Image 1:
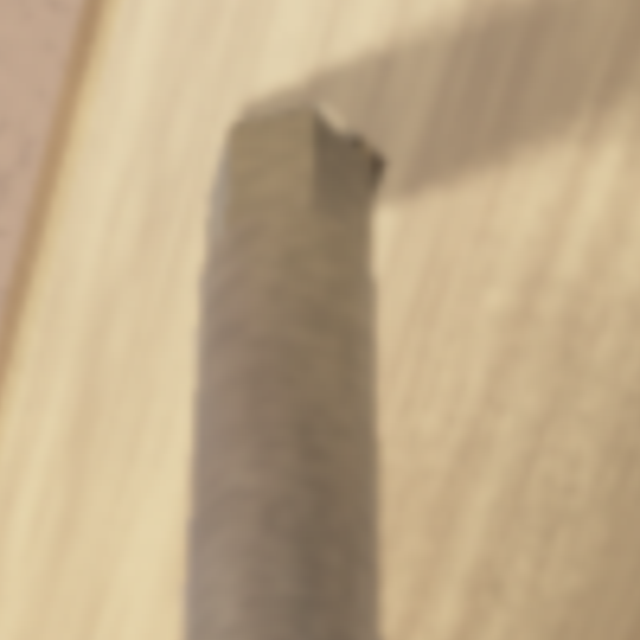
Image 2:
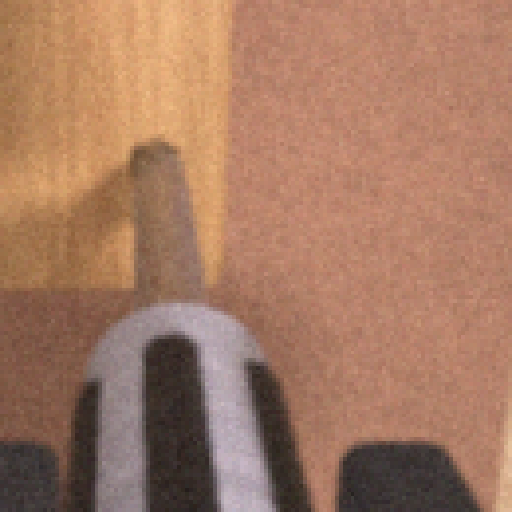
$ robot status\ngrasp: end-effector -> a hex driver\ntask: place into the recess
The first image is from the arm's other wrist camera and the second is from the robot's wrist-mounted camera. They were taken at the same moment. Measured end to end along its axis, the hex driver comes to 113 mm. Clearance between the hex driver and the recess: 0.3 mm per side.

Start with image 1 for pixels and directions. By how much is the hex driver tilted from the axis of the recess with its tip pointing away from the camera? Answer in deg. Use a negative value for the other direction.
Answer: 0
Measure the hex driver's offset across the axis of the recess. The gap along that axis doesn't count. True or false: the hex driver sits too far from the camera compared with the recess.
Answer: False
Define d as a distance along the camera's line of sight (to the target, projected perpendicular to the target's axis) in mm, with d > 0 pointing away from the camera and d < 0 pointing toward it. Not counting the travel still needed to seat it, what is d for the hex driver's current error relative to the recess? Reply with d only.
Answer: -1.0
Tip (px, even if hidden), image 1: (289, 175)
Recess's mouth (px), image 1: (298, 181)
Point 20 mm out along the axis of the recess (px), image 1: (295, 412)
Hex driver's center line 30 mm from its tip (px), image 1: (283, 540)
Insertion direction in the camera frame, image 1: [0.02, -0.67, 0.75]
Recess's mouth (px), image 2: (154, 163)
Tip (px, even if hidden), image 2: (159, 170)
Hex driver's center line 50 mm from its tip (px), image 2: (172, 332)
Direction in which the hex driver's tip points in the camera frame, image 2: [0.00, -0.29, 0.96]
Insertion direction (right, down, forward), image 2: [0.00, -0.29, 0.96]
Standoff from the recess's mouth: 1.2 mm
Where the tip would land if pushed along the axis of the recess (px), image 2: (159, 168)
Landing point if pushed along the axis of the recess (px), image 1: (289, 163)
